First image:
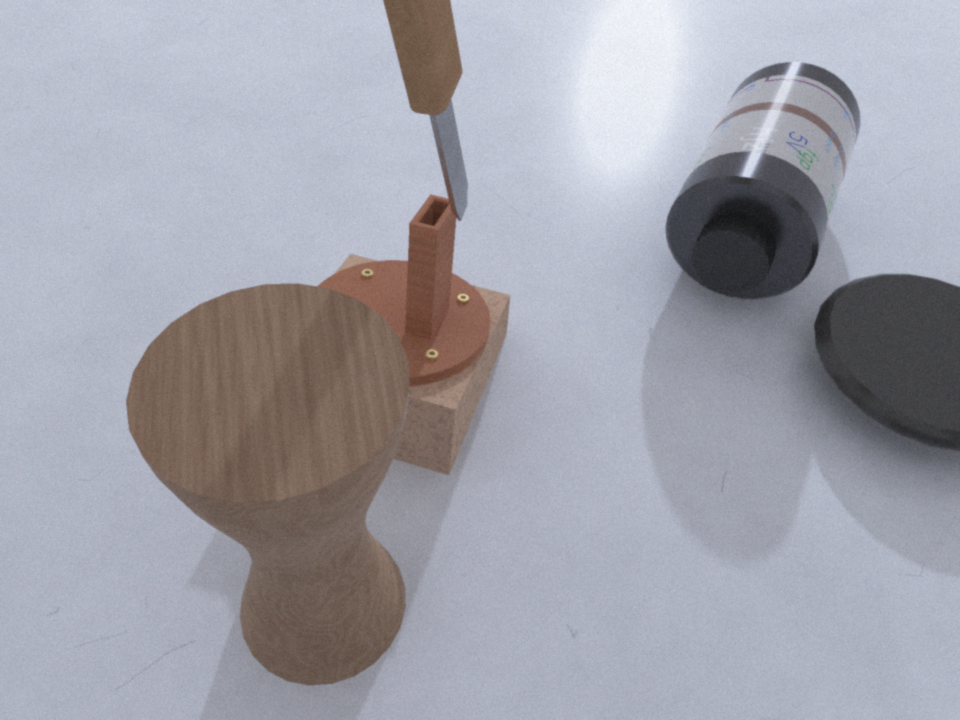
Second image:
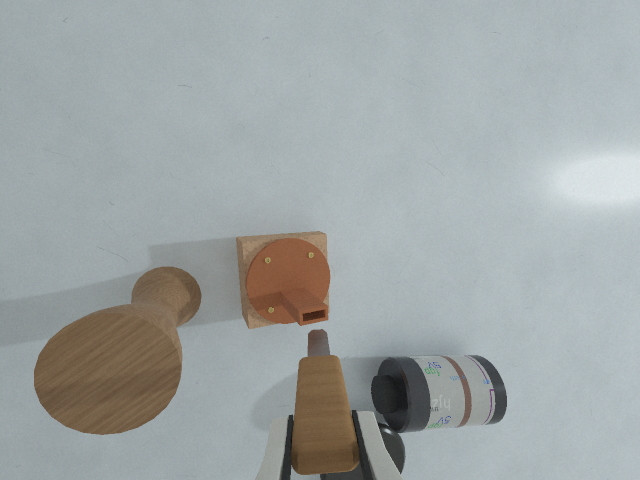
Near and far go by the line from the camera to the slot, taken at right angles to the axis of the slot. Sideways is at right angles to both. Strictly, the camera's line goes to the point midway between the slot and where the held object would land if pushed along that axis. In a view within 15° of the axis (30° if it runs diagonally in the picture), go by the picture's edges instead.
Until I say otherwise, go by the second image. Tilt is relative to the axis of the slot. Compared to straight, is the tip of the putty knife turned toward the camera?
No
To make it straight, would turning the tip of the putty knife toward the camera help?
Yes
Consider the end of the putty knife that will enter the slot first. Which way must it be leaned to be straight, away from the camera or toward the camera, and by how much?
Toward the camera, 18°
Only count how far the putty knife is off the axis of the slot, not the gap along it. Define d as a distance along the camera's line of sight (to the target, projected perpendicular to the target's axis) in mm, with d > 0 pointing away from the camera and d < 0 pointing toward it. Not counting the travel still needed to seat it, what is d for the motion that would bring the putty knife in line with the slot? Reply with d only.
-7.8
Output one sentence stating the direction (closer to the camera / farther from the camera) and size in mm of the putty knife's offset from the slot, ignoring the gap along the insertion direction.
The putty knife is 7.8 mm farther from the camera.
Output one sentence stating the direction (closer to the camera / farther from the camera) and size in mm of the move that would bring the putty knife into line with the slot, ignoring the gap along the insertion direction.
Move it 7.8 mm closer to the camera.
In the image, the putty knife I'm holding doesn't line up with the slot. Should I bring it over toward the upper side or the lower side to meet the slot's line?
upper
